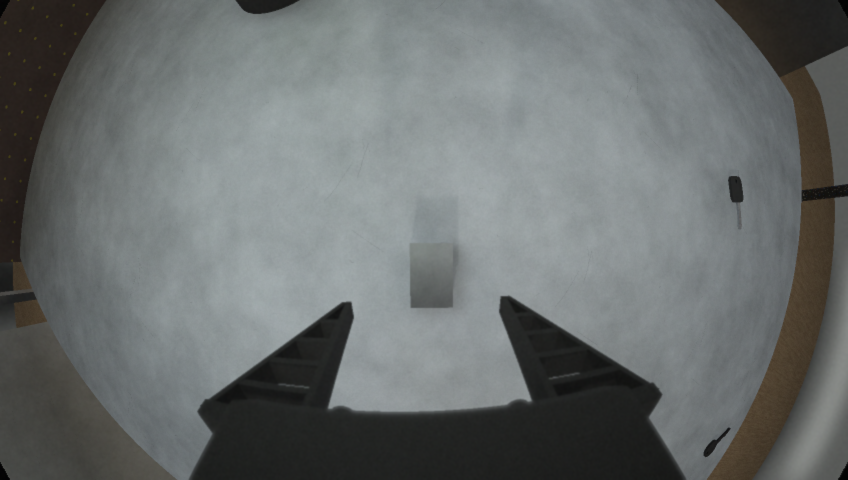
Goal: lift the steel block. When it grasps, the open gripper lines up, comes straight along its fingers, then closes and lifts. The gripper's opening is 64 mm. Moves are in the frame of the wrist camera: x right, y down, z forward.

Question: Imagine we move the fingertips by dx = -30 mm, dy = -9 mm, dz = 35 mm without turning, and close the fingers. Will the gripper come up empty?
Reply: Yes.
